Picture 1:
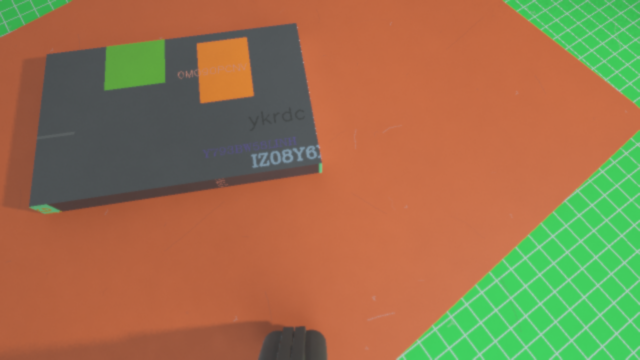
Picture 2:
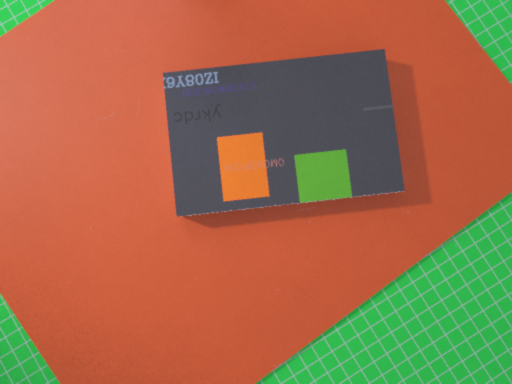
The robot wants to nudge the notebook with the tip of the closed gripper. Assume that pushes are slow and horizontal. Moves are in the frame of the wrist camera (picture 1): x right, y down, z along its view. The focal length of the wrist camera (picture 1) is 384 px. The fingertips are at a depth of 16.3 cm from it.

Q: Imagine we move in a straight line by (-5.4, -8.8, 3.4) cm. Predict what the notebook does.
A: It slides along with almost no turn.

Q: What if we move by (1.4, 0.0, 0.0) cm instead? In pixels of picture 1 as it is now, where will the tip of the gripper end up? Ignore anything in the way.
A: (328, 344)

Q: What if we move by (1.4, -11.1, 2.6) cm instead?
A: (326, 96)

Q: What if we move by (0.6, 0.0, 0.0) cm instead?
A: (309, 344)
